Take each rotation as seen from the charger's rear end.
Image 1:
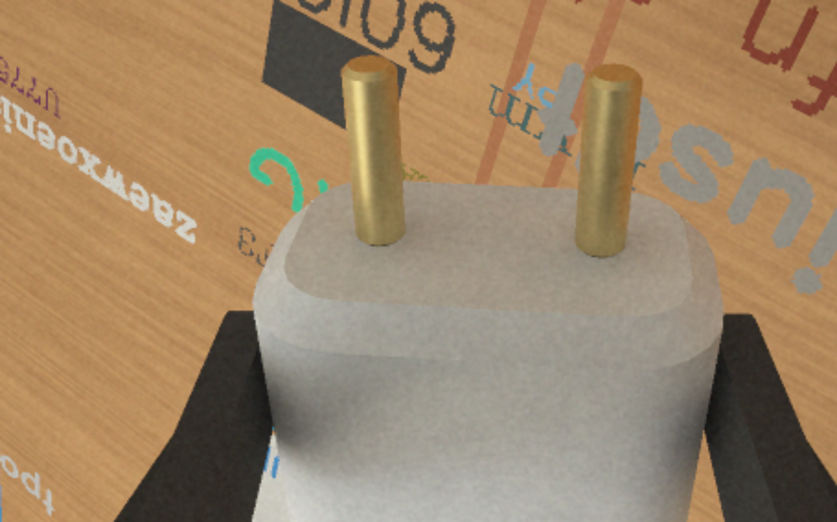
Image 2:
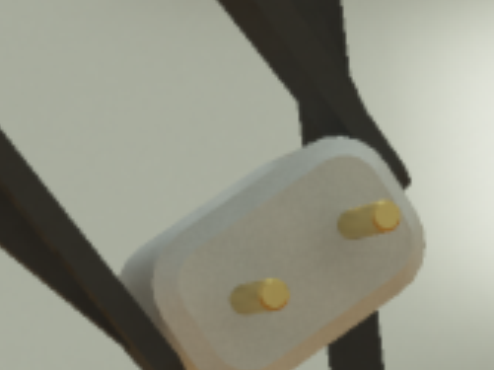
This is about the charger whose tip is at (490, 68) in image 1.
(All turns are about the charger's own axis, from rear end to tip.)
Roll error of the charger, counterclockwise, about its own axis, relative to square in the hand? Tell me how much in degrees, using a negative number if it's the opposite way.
5
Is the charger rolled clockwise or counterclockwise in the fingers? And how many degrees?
Counterclockwise, 5°
